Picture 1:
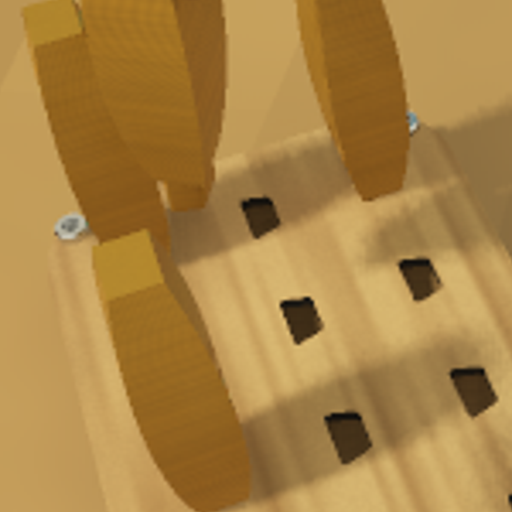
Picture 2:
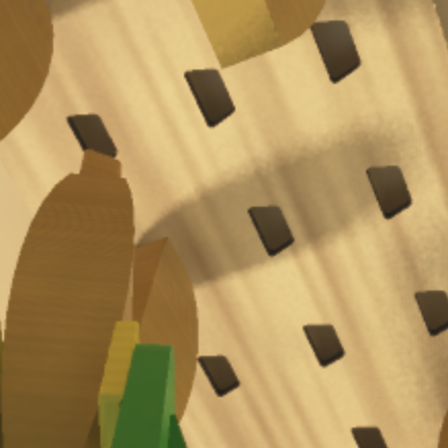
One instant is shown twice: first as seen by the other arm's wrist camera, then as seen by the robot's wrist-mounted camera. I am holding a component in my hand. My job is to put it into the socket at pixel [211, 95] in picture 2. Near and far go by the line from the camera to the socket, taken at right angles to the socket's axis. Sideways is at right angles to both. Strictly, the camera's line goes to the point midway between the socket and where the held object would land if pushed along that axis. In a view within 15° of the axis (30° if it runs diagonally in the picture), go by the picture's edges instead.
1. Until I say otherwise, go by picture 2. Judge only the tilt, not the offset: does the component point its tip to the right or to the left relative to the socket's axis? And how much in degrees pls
6° left

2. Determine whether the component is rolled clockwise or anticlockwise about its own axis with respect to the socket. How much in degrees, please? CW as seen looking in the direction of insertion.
29° clockwise

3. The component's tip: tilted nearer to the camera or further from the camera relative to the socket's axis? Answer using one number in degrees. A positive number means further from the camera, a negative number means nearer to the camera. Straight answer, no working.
-1
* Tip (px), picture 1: (194, 189)
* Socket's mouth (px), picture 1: (302, 318)
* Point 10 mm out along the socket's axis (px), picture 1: (290, 275)
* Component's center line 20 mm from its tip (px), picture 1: (171, 84)
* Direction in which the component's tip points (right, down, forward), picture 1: [-0.05, 0.58, 0.81]
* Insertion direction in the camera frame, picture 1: [0.04, 0.62, 0.78]
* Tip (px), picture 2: (102, 181)
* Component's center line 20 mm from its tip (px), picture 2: (84, 274)
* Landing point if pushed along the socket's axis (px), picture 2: (141, 88)
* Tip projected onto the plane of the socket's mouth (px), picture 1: (237, 316)

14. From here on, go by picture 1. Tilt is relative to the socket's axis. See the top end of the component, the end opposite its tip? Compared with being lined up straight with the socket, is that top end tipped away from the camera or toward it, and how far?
Toward the camera, 4 degrees.

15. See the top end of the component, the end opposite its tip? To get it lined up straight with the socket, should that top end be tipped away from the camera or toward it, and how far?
Away from the camera, 4 degrees.
